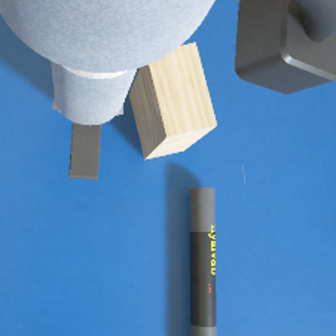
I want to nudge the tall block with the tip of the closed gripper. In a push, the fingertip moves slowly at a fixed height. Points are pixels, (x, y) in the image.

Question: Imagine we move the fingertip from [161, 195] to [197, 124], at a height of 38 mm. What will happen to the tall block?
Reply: It slides, and turns counterclockwise by about 25° (seen from above).
